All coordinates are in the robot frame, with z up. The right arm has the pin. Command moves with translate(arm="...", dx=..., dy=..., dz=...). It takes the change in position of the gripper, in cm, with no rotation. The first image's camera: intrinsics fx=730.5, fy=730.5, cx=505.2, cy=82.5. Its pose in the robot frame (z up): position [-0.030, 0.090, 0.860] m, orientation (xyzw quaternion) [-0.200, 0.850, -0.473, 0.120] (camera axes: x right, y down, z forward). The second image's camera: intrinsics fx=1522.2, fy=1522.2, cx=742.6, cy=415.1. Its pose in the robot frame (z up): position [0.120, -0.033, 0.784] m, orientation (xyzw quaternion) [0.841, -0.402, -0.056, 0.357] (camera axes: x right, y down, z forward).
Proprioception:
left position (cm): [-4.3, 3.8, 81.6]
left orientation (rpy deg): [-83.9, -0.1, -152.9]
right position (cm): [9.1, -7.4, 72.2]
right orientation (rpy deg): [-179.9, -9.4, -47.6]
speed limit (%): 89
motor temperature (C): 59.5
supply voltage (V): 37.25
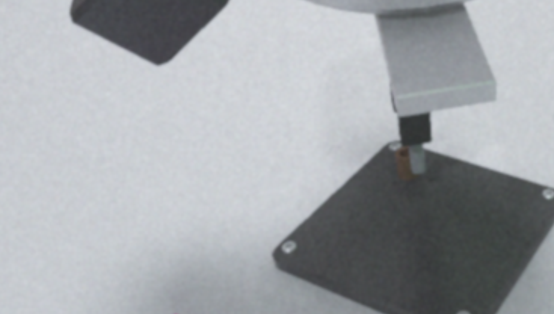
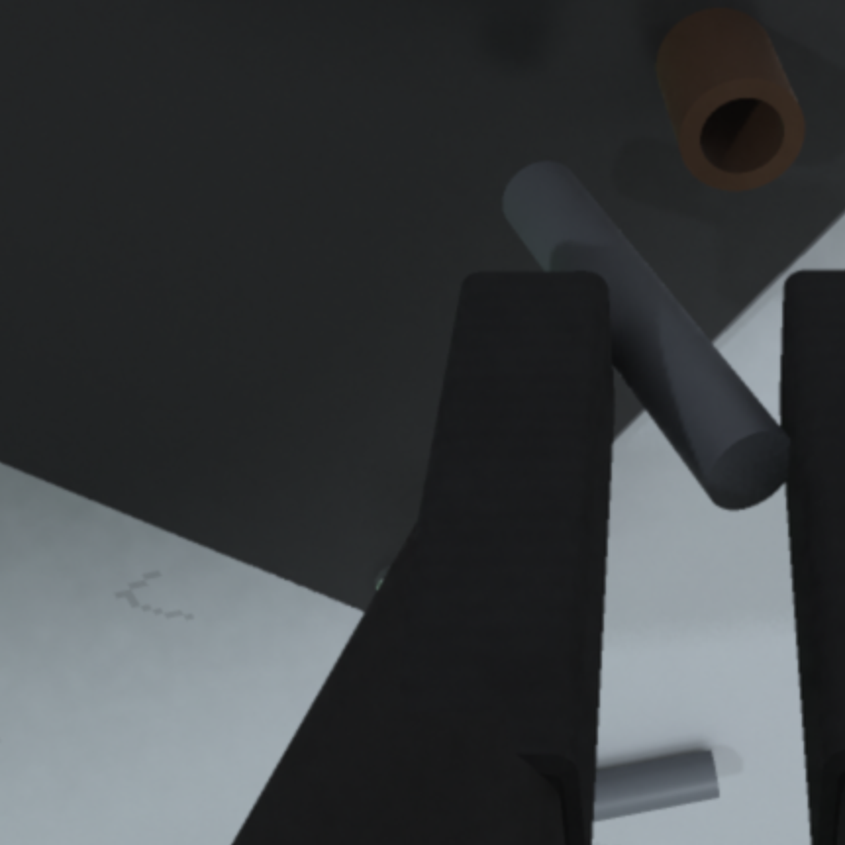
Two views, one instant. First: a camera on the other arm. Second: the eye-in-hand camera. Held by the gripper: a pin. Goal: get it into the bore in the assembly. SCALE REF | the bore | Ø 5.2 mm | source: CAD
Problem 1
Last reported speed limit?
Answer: 89%
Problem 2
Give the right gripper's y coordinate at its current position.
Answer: -7.4 cm
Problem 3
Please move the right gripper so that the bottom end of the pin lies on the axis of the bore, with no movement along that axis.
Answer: translate(arm="right", dx=1.0, dy=-0.8, dz=0.0)
